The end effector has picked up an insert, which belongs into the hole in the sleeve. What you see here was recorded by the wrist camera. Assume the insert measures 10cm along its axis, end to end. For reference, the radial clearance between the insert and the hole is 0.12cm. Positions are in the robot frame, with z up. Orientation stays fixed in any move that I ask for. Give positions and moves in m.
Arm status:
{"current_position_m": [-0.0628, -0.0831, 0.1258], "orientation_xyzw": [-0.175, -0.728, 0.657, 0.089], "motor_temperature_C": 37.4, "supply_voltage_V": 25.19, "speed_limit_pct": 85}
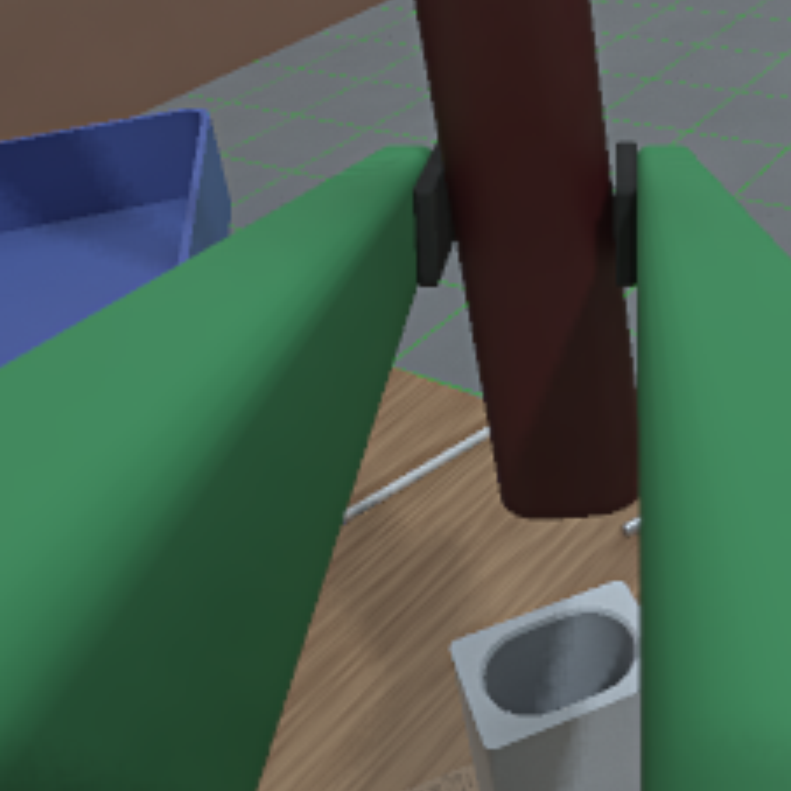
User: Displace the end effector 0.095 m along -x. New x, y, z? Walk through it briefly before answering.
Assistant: Now at [-0.0628, -0.0831, 0.1258]
Move by [-0.0950, 0.0000, 0.0000]
x: -0.0628 - 0.0950 = -0.1578
y: -0.0831 + 0.0000 = -0.0831
z: 0.1258 + 0.0000 = 0.1258
Final answer: [-0.1578, -0.0831, 0.1258]
